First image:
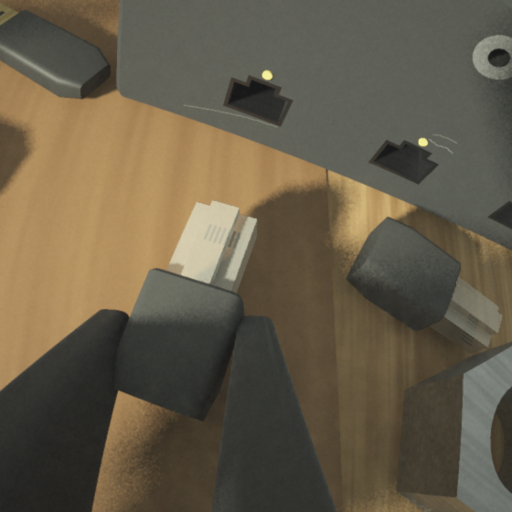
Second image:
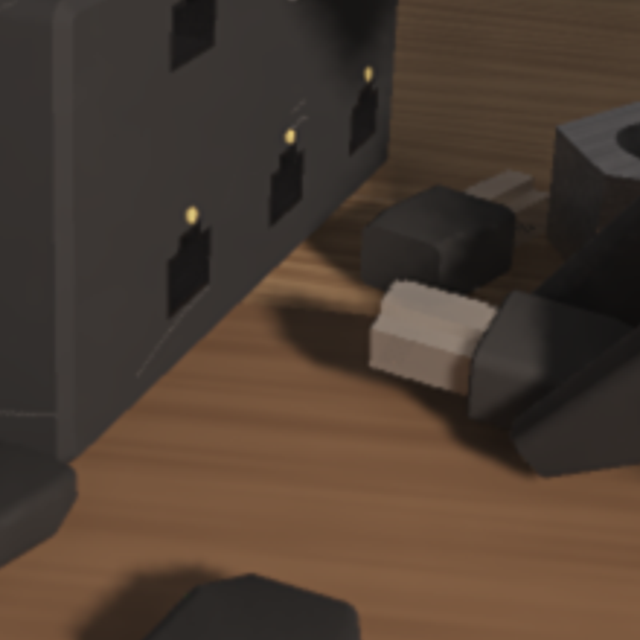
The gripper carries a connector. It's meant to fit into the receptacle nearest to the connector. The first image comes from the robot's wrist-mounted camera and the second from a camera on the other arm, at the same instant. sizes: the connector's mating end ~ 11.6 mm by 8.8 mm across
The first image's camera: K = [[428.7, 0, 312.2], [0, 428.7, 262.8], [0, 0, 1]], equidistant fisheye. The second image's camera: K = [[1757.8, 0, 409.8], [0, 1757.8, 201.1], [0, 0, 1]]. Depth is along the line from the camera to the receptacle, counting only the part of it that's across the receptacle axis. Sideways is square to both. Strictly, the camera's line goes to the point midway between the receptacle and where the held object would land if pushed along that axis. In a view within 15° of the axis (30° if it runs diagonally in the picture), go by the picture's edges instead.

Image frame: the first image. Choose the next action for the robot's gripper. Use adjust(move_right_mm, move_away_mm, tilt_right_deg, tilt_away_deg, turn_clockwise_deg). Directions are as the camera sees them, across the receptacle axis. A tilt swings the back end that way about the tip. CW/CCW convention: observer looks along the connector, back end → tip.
adjust(-2.8, -2.9, 3, -4, 13)
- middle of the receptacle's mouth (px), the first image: (256, 102)
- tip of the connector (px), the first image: (227, 218)
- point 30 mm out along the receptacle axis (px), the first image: (212, 213)
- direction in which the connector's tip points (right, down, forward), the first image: [0.25, -0.87, 0.42]
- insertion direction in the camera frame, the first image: [0.18, -0.87, 0.46]
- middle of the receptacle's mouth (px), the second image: (189, 272)
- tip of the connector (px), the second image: (385, 322)
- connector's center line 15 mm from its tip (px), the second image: (488, 352)
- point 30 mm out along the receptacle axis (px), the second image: (393, 313)
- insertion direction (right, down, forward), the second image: [-0.95, -0.17, 0.27]
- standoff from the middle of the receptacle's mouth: 28.2 mm
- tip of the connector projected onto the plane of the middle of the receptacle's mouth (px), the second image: (197, 284)
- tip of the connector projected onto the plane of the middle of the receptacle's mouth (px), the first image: (265, 115)
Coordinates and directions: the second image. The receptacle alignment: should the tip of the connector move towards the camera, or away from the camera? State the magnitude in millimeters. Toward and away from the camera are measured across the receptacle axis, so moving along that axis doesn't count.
3.8 mm towards
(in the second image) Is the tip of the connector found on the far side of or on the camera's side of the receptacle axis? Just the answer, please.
far side
